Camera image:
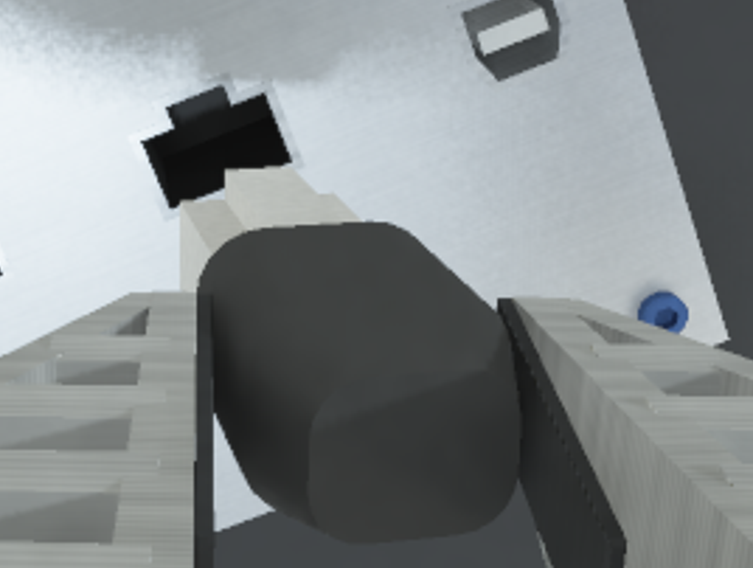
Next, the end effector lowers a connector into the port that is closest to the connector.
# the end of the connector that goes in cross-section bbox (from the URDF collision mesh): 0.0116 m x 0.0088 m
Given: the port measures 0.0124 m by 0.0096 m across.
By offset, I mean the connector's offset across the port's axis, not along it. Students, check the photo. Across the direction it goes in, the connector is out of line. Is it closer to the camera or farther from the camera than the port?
Closer
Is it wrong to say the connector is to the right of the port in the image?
No
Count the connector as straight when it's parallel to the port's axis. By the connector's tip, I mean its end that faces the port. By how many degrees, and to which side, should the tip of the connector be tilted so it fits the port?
8° to the right
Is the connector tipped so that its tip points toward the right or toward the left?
Its tip points toward the left.
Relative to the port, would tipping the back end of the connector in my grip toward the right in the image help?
No
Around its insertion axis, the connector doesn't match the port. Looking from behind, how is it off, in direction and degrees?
Clockwise by 22°
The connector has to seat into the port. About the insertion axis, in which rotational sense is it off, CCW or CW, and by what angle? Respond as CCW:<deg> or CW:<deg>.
CW:22
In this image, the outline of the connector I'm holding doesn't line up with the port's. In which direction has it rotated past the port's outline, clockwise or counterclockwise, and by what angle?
Clockwise, 22°.
